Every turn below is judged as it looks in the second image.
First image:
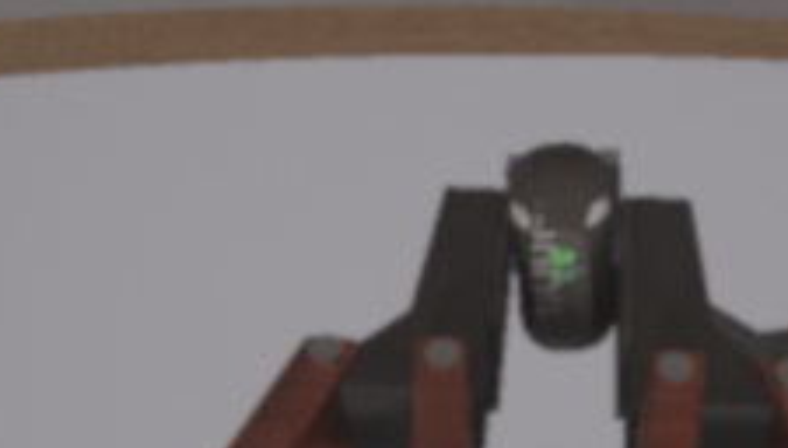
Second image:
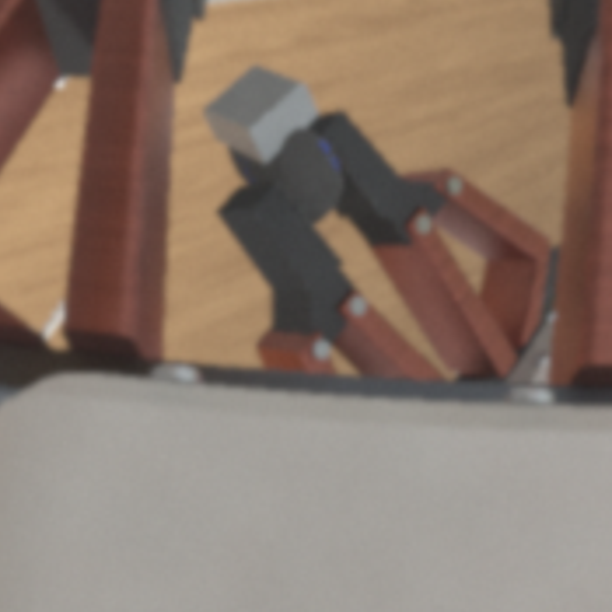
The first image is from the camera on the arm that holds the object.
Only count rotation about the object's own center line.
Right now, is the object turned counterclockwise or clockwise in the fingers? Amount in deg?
Clockwise, 6 degrees
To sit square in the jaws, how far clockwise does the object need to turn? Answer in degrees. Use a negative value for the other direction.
-6
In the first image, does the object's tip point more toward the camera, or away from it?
Away
